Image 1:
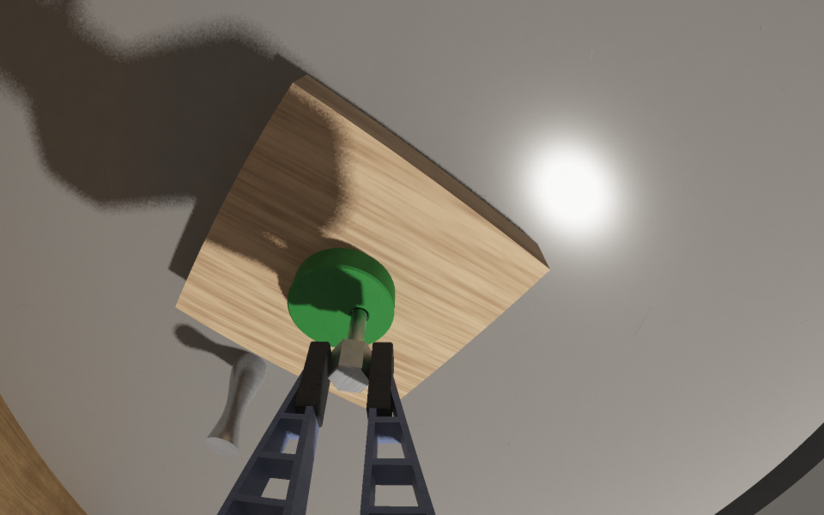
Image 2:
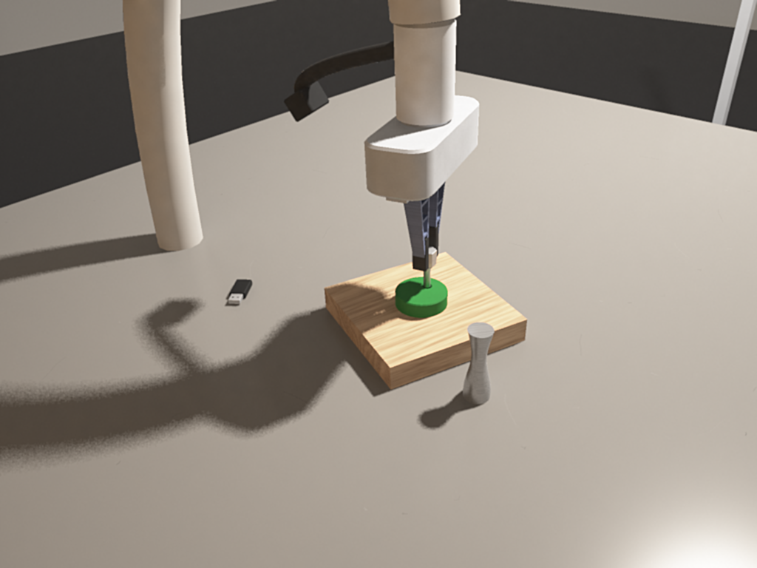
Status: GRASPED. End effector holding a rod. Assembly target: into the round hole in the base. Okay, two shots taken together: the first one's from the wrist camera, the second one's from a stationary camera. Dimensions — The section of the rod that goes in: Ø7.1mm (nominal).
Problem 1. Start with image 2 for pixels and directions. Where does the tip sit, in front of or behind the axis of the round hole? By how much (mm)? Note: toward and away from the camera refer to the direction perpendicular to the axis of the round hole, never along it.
0.1 mm behind
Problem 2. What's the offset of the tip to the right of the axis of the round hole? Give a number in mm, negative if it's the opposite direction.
-0.3
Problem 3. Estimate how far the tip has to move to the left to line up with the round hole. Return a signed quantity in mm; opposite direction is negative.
-0.3
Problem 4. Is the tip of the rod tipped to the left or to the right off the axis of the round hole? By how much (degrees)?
0 degrees
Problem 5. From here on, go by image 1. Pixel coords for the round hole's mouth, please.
[359, 315]
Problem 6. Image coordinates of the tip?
[359, 314]
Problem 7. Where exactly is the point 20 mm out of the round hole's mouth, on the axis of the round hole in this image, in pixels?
[354, 346]
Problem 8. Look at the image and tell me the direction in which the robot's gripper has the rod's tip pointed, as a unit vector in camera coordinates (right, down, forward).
[0.00, -0.54, 0.84]
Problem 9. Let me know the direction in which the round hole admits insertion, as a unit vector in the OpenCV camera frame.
[0.00, -0.54, 0.84]
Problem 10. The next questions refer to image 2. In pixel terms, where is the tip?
[426, 285]
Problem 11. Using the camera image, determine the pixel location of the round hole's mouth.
[427, 285]
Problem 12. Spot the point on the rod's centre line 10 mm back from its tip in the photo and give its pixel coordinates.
[426, 276]
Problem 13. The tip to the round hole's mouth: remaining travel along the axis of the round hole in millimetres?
0.2 mm
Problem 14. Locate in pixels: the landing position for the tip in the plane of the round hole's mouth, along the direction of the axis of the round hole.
[426, 285]
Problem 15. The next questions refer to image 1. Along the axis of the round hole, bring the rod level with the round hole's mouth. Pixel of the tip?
[359, 314]
